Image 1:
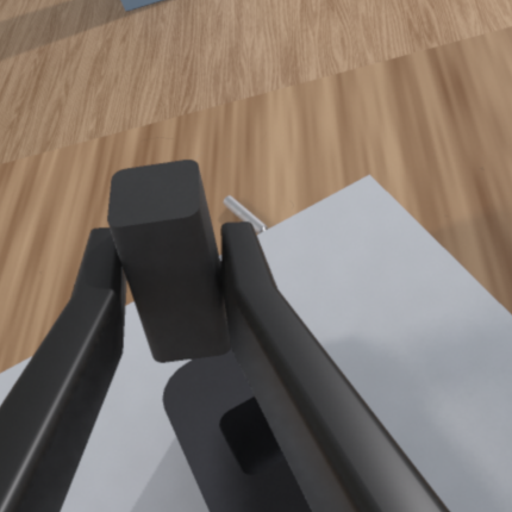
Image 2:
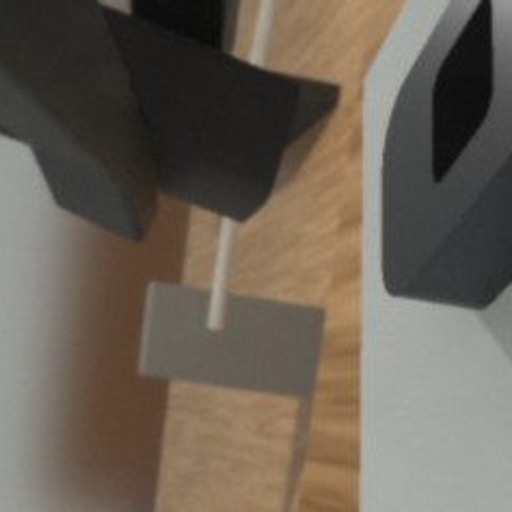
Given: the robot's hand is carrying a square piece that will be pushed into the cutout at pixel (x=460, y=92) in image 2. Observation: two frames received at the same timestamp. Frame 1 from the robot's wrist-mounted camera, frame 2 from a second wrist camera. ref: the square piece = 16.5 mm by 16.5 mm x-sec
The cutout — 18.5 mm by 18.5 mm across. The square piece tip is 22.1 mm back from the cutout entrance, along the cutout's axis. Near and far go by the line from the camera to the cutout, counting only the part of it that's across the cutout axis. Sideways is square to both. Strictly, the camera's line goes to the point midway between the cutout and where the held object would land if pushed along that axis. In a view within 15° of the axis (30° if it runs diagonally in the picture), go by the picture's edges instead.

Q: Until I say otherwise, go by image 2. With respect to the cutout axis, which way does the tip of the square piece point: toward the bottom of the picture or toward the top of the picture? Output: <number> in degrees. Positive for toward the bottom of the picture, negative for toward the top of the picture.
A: 9

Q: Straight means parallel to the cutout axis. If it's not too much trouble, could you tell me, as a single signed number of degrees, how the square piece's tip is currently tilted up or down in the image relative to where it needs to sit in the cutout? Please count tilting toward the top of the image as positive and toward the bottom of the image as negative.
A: -9°

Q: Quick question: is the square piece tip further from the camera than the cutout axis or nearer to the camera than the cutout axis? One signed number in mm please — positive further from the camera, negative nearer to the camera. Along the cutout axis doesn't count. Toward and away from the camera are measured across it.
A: 8.3

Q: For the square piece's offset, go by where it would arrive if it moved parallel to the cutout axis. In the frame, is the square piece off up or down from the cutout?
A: down

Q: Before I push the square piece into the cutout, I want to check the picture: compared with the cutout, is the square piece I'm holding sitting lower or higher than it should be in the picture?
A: lower

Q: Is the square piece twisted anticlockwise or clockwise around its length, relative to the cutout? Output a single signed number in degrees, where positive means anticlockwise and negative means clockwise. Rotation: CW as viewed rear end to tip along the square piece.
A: -20
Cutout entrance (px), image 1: (268, 426)
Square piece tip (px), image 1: (191, 328)
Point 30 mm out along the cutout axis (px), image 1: (221, 336)
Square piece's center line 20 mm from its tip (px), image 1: (172, 259)
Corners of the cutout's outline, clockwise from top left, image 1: (214, 418), (288, 377), (325, 436), (245, 481)
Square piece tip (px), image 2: (270, 156)
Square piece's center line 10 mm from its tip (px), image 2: (203, 130)
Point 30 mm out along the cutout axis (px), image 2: (243, 47)
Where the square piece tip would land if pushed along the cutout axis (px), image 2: (418, 183)
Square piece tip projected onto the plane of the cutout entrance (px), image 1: (226, 392)
